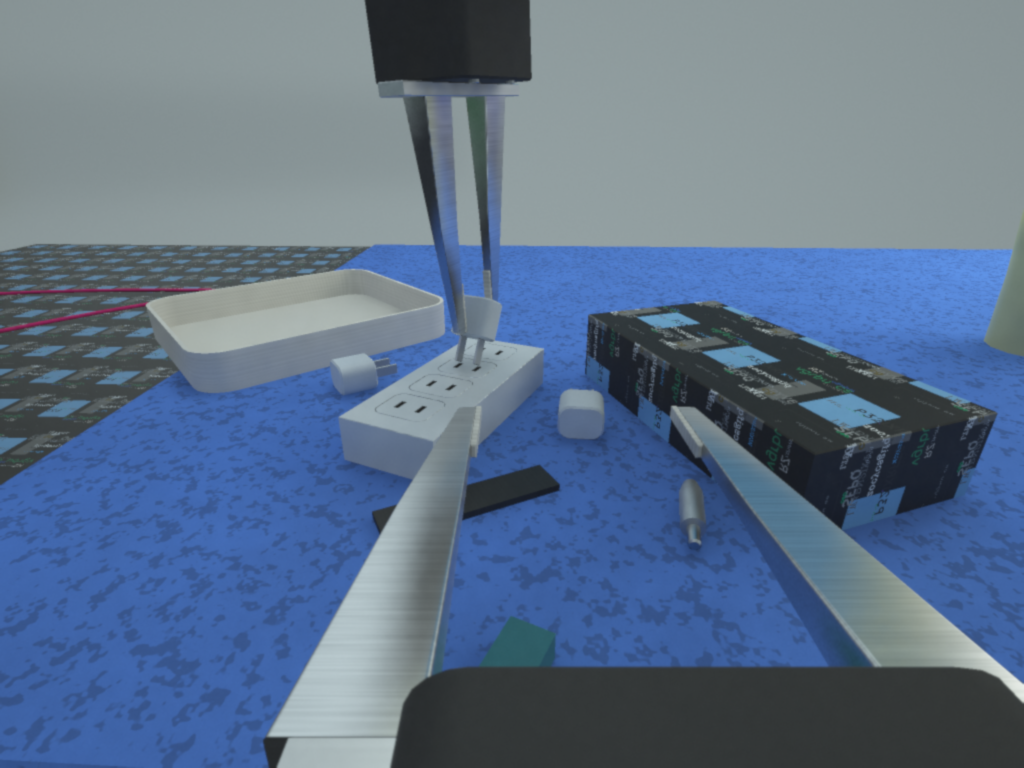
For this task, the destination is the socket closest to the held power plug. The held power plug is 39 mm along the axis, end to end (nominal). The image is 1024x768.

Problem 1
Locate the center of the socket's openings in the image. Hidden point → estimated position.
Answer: (467, 367)
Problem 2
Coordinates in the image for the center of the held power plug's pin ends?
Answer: (467, 363)
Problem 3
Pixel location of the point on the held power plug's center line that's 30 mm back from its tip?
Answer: (477, 313)
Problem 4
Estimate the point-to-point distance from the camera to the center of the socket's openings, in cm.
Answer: 33.1 cm
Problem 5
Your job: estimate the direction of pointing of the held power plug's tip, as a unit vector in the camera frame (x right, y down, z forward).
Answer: [-0.21, 0.98, -0.01]
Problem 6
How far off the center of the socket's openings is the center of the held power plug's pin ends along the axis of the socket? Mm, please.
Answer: 2.6 mm
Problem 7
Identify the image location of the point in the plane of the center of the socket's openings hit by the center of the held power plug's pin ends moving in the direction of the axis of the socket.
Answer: (467, 367)
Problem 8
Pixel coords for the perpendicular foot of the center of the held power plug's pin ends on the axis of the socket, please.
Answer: (467, 363)
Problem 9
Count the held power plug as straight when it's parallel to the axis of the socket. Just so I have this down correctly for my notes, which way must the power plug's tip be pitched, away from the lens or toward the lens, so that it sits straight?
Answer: Away
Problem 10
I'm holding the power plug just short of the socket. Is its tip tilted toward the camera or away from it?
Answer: Toward the camera.
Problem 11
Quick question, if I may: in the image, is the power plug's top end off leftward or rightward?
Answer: It is off 14° rightward.
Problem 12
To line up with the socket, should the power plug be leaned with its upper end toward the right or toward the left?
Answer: Its upper end should be leaned toward the left.
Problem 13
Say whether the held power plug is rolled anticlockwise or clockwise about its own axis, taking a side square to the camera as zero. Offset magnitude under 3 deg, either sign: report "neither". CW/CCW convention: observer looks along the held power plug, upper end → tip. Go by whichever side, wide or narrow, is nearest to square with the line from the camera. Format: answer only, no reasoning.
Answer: clockwise
